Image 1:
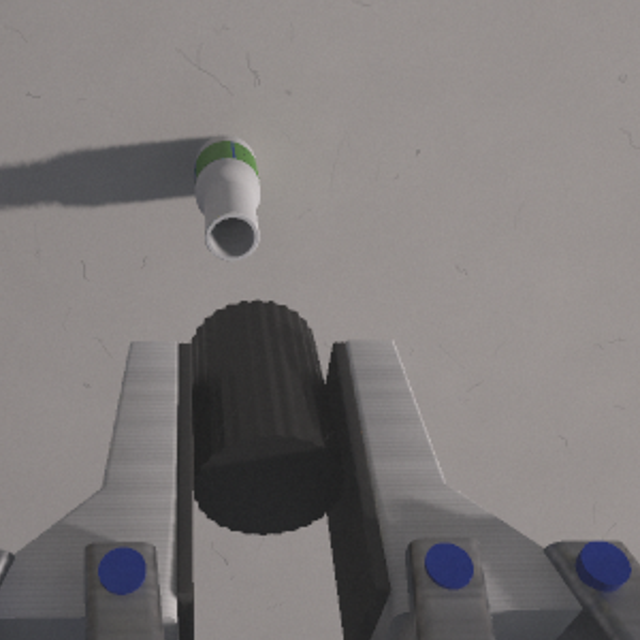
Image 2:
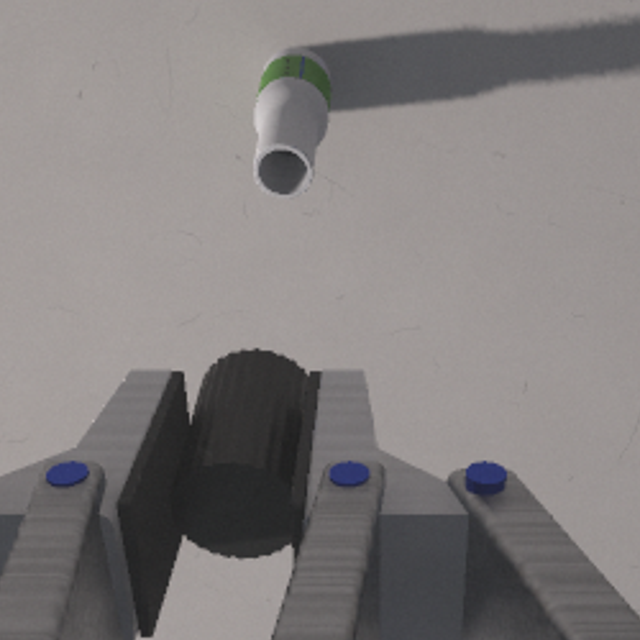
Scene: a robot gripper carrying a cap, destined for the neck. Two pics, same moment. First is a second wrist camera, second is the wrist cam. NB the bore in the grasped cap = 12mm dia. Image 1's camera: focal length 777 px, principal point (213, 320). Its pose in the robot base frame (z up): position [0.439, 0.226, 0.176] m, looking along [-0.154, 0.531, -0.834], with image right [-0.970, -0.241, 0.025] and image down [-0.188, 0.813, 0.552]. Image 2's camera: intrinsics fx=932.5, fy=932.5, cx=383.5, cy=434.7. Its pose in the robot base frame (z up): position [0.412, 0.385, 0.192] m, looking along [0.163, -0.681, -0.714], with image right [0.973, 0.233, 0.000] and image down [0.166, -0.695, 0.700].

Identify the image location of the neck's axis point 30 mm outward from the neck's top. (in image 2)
(268, 264)
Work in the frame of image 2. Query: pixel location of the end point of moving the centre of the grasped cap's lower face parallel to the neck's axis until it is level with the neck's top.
(285, 215)
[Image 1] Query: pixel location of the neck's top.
(232, 237)
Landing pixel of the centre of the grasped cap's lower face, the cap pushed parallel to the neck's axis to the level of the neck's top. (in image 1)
(234, 196)
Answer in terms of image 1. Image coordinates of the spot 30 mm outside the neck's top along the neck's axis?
(240, 318)
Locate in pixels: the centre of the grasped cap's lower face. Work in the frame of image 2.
(259, 397)
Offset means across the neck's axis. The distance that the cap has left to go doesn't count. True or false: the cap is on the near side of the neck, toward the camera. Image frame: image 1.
True
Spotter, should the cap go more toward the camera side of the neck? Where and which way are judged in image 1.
No
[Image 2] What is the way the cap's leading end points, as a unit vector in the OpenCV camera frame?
[0.01, -0.64, 0.77]
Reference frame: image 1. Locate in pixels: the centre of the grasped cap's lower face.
(252, 350)
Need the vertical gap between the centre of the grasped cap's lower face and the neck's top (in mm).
52
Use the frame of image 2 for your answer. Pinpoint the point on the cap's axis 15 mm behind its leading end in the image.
(246, 462)
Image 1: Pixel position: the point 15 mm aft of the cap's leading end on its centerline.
(261, 426)
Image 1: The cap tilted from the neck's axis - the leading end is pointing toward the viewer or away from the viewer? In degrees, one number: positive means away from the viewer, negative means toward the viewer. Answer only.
-4.6
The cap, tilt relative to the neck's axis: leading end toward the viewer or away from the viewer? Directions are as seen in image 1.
toward
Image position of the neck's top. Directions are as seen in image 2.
(283, 172)
